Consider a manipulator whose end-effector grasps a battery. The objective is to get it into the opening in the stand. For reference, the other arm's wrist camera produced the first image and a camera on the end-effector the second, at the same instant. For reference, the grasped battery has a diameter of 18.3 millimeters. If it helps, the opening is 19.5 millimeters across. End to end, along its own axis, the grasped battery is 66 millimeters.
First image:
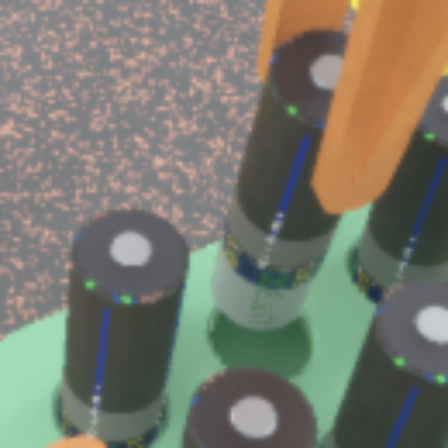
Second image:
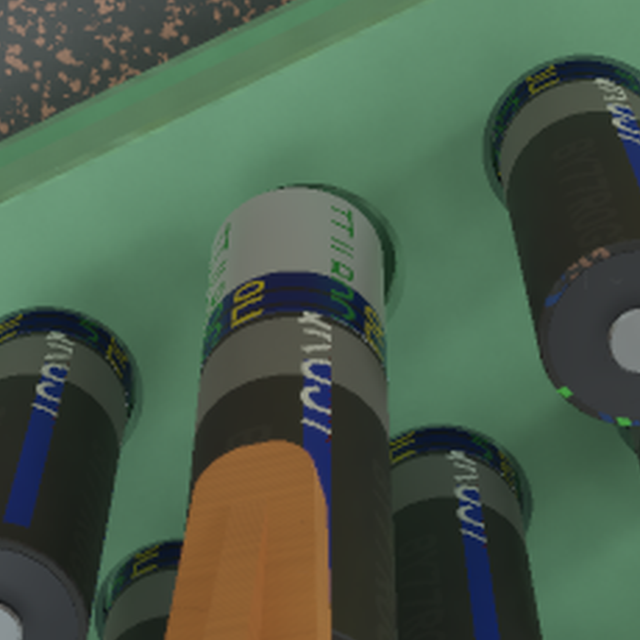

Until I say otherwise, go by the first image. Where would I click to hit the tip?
x=258, y=286
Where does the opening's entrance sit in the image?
x=262, y=334
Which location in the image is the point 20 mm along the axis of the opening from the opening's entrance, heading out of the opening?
x=279, y=270
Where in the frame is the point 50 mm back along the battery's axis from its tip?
x=311, y=135
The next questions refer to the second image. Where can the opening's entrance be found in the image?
x=309, y=272
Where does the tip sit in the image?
x=297, y=259
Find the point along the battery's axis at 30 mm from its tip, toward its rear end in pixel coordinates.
x=292, y=435
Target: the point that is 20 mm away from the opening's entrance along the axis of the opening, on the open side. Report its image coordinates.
x=308, y=356
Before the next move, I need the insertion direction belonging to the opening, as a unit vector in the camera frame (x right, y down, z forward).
[0.02, -0.30, 0.95]
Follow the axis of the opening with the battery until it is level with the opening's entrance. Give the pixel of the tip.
x=297, y=228
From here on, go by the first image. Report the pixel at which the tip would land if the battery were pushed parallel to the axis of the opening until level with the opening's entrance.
x=252, y=311
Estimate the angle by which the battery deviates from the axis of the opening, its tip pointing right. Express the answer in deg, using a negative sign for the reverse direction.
-3
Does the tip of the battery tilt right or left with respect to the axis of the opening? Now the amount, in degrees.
left, 3°
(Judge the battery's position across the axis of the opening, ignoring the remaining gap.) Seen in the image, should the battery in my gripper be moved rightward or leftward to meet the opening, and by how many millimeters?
Rightward, 3.0 mm
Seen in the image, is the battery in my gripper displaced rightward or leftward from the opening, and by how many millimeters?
Leftward, 3.0 mm
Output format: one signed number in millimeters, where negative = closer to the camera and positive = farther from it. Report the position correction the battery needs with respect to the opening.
-4.6
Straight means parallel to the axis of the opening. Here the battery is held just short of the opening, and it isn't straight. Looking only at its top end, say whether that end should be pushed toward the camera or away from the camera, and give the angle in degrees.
Away from the camera, 8°
